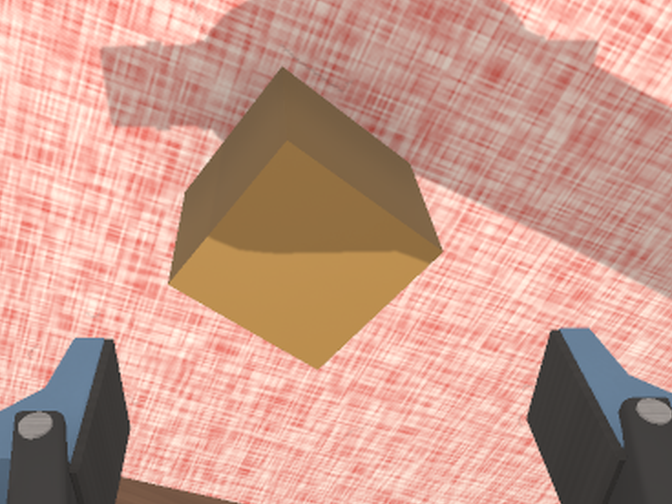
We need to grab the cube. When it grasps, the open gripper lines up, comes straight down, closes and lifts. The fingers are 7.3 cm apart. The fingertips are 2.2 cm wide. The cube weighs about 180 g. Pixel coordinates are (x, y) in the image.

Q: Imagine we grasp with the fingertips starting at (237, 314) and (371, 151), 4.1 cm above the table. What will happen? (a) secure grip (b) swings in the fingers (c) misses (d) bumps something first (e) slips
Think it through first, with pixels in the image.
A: Way in: clear.
The fingers overlap it by 1.7 cm from their tips.
Width at the pads: 5.8 cm
Once gripped, the pads press on it head-on.
Weight: about 180 g
Center of mass: (300, 218), 0.1 cm horizontally from the middle of where it's gripped
The pads can hold that.
Answer: a
